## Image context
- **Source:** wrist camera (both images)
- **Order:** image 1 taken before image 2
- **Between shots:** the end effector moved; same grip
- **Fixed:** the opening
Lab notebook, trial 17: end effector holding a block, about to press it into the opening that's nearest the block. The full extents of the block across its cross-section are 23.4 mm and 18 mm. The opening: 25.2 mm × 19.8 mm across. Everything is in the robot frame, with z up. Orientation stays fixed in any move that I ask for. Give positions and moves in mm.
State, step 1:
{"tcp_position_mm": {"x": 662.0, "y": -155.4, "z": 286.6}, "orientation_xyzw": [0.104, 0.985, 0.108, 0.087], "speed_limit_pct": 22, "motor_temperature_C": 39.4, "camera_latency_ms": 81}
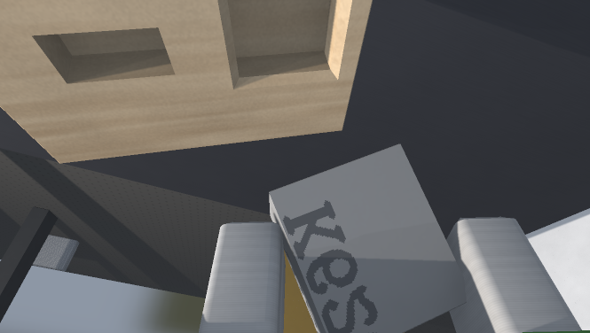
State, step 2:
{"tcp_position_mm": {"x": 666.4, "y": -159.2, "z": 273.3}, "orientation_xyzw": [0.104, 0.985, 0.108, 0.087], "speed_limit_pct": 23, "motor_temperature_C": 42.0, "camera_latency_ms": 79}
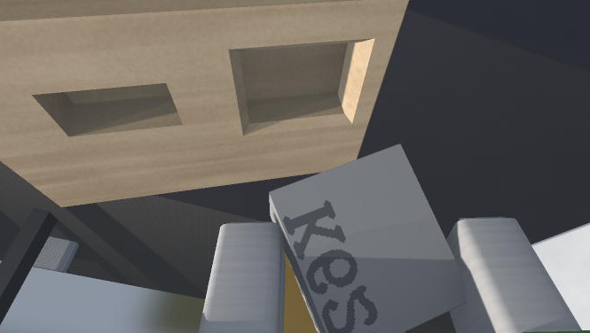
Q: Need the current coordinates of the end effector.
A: {"x": 666.4, "y": -159.2, "z": 273.3}

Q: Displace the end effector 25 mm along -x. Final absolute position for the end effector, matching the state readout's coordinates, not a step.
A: {"x": 641.4, "y": -159.2, "z": 273.3}
